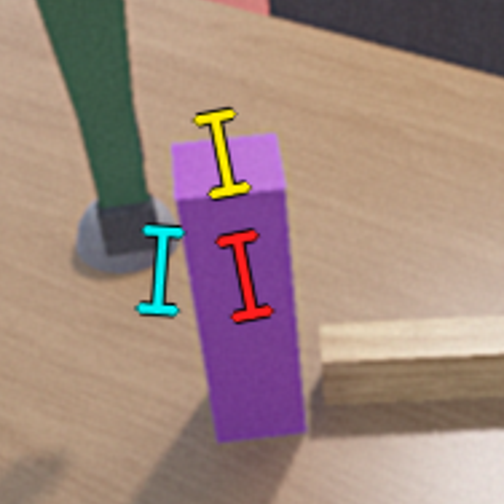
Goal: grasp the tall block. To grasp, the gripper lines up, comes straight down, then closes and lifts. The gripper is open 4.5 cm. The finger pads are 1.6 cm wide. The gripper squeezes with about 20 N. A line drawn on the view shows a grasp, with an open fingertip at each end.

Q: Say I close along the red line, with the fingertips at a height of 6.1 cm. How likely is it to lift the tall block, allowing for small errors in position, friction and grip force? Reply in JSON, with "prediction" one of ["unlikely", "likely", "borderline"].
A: {"prediction": "likely"}
